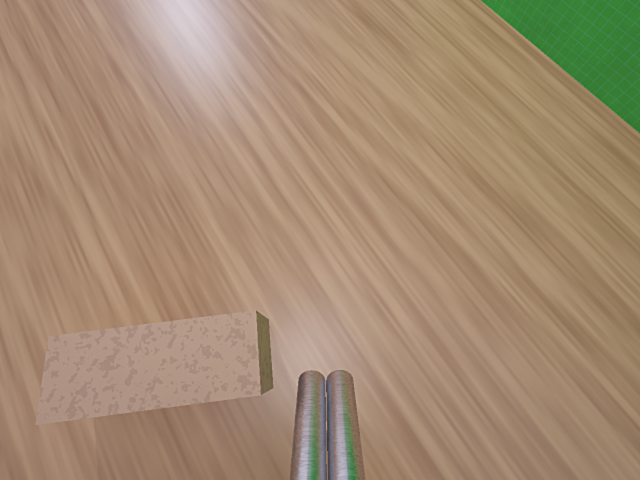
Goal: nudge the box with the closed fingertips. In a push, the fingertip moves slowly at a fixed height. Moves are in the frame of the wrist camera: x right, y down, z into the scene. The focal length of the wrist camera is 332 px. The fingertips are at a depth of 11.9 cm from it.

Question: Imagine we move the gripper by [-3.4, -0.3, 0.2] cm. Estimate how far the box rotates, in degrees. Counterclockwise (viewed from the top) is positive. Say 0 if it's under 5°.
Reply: 0

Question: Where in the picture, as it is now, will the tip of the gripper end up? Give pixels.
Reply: [230, 372]

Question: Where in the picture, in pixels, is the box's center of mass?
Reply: [169, 364]

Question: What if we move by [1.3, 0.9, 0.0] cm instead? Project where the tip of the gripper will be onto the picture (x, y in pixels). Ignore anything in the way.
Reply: [362, 407]

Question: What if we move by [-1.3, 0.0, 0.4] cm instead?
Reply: [290, 377]
